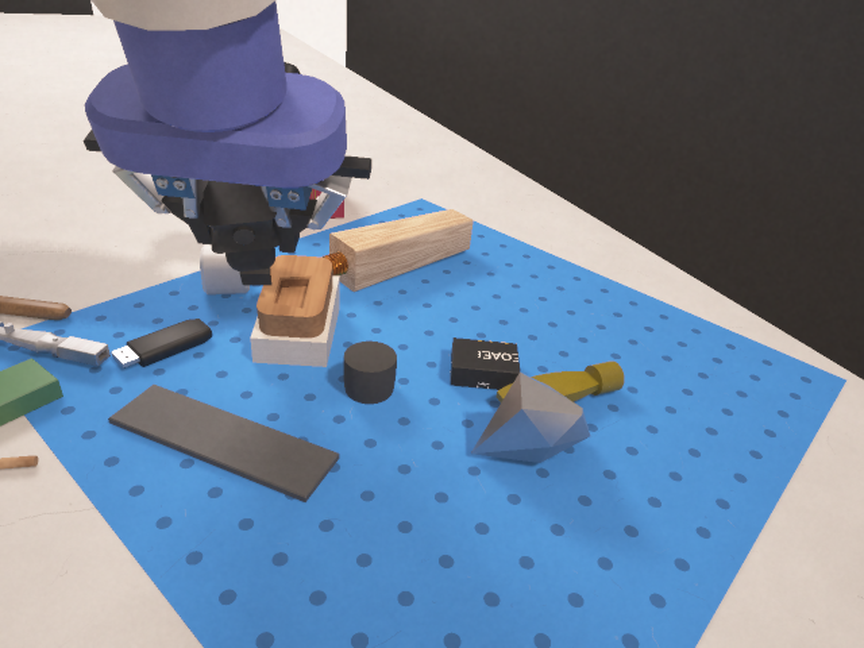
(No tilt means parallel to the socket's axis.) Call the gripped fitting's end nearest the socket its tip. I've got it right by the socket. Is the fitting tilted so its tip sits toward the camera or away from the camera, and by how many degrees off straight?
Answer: Tip away from the camera, 10°

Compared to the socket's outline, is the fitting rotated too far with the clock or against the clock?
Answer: against

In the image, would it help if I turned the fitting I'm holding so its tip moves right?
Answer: No

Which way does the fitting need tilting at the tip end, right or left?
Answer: Left

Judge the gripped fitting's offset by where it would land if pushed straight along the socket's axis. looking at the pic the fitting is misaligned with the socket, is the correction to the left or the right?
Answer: to the right

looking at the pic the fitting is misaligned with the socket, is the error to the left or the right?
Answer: to the left

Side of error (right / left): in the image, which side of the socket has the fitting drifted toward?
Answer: Left
